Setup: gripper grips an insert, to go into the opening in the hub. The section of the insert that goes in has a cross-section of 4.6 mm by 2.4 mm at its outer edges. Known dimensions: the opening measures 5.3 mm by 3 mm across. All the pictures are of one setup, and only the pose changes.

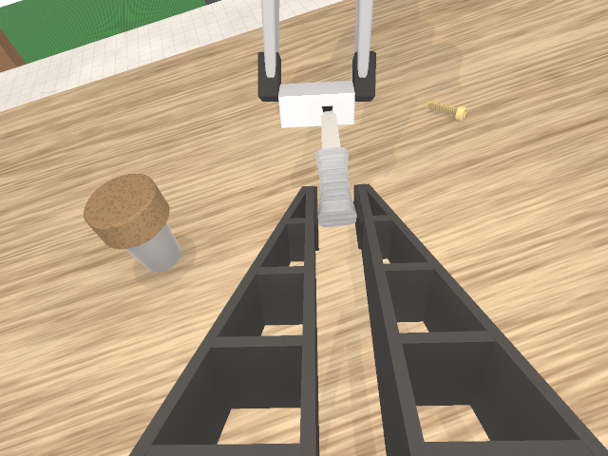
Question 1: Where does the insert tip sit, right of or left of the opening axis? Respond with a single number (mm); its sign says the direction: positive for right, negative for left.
0.3
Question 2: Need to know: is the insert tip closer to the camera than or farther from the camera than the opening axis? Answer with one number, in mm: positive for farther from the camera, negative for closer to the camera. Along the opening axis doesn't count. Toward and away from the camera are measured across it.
-1.0
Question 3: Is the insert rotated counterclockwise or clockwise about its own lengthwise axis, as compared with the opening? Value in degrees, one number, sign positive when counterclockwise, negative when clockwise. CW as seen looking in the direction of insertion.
4
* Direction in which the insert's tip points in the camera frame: [0.01, -0.63, 0.77]

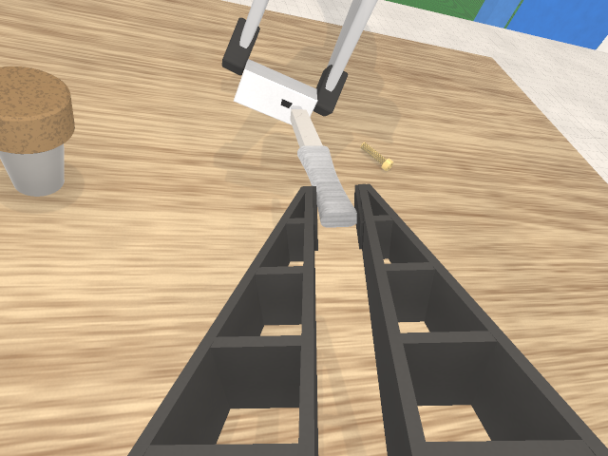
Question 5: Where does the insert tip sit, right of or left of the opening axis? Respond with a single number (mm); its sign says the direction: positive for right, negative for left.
4.1
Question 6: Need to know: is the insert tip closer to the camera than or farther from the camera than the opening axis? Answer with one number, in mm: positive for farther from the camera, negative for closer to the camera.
-0.6
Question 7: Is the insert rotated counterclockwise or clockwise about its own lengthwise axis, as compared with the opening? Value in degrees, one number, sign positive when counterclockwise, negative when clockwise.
17
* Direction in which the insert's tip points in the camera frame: [-0.19, -0.66, 0.73]

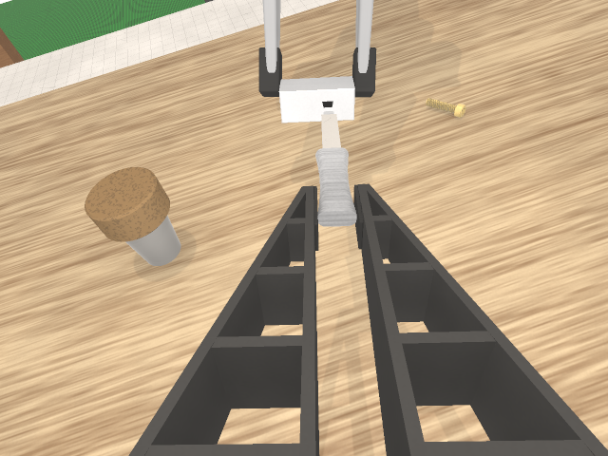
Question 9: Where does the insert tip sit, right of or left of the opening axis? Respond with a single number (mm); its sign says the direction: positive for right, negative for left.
0.0
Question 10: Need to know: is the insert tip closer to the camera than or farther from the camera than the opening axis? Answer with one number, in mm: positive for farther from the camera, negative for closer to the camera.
0.0
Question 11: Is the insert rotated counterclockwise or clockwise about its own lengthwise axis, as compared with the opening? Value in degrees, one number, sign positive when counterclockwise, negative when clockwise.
0
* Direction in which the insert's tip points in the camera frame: [0.01, -0.63, 0.77]

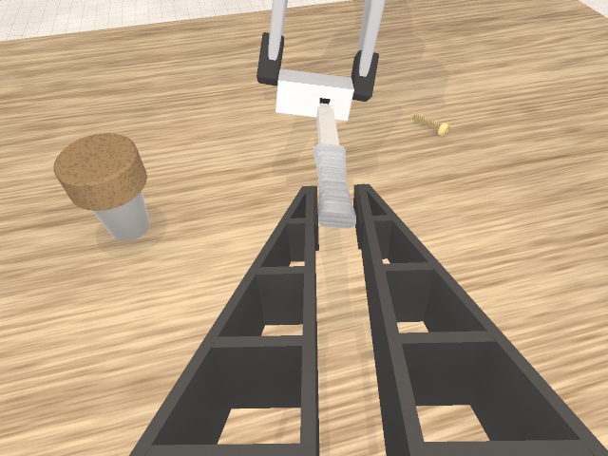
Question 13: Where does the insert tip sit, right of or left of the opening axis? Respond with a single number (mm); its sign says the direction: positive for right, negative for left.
-0.4
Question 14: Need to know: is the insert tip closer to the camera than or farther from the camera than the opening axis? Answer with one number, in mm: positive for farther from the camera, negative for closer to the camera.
-2.1
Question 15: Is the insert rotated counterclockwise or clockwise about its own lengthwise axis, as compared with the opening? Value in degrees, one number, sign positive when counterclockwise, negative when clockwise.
0
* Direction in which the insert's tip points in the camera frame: [-0.02, -0.68, 0.74]

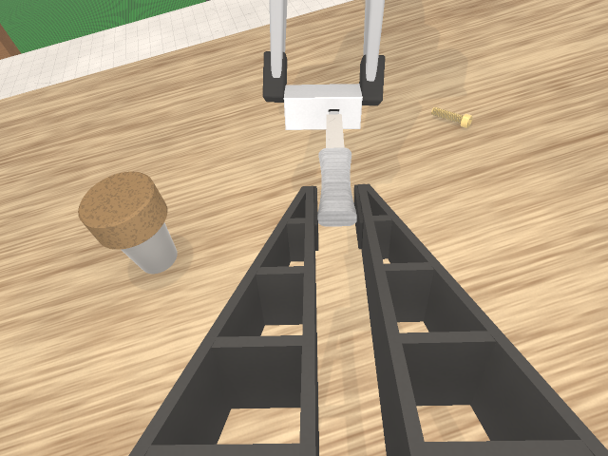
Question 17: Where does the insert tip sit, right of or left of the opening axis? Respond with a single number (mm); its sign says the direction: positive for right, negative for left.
0.0
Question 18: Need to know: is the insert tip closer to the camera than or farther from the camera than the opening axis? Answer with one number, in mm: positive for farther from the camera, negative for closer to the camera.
-0.3
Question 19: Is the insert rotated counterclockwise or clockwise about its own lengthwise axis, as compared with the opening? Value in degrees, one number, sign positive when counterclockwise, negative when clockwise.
2
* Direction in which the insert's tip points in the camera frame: [0.04, -0.63, 0.77]

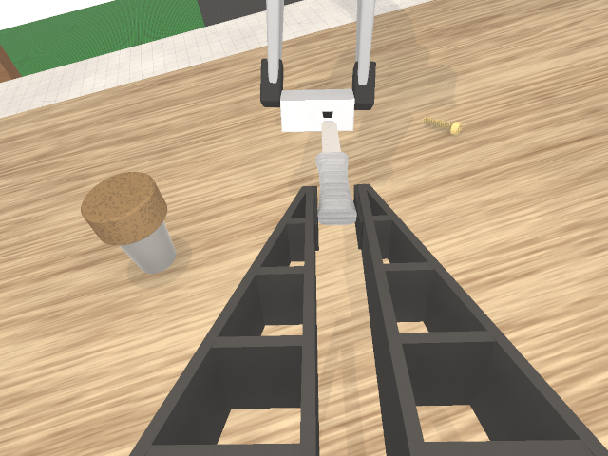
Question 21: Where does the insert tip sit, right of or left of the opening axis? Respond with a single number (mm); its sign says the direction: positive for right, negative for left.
0.0
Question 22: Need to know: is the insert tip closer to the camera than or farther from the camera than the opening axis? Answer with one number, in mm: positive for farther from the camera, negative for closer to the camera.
0.1
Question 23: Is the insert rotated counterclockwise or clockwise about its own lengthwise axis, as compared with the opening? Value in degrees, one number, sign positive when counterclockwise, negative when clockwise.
0
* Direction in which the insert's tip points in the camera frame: [0.01, -0.58, 0.81]
